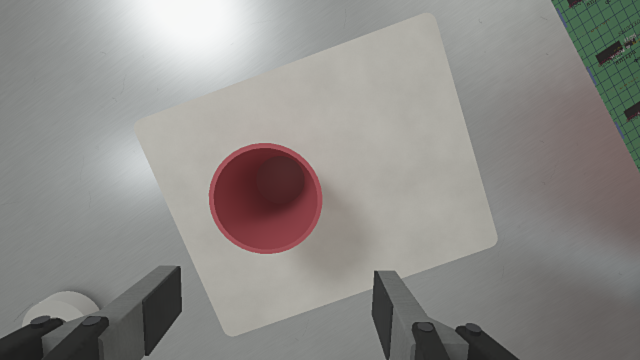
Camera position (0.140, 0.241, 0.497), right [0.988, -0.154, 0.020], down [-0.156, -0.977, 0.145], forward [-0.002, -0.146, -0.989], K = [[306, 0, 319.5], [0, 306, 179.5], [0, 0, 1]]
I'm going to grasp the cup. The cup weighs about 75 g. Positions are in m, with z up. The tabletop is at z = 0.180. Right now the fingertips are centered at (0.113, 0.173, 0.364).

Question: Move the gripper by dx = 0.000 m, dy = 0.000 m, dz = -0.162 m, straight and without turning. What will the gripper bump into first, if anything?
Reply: The cup

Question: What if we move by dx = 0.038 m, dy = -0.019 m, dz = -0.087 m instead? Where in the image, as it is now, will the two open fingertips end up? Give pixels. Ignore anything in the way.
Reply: (287, 246) and (403, 249)

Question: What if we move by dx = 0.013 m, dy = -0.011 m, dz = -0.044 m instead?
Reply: (238, 266) and (383, 269)

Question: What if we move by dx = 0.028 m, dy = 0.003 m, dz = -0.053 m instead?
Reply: (261, 236) and (400, 239)

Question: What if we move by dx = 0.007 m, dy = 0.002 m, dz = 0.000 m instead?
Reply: (195, 282) and (386, 286)

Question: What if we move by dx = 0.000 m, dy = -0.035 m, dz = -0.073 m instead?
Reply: (236, 283) and (359, 286)

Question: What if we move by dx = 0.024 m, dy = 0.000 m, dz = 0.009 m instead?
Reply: (227, 290) and (430, 294)

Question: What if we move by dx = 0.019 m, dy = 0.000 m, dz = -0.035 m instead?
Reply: (241, 253) and (394, 256)
